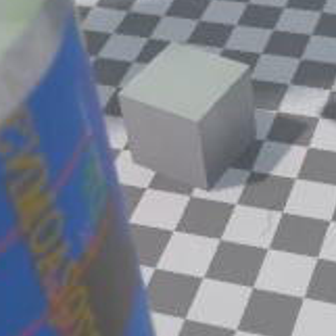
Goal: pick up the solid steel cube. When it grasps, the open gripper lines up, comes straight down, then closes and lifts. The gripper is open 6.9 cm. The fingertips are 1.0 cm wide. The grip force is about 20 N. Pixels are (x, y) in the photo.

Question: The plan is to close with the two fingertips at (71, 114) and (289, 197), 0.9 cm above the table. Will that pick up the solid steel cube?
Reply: Yes
